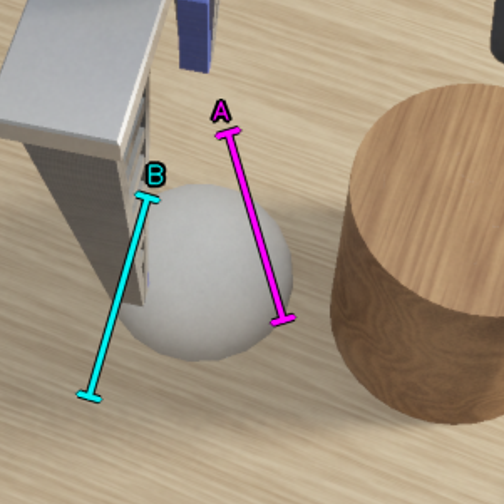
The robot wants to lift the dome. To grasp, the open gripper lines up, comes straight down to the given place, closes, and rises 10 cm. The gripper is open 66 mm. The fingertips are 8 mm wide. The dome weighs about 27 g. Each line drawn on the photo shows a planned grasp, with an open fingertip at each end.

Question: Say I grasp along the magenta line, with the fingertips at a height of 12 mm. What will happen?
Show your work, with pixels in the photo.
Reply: Open fingertips: (228, 133) and (283, 320)
Way in: clear.
The fingers overlap it by 12 mm from their tips.
They meet a corner or a slope.
That's too steep for friction to hold.
Answer: It slips out as the fingers close.
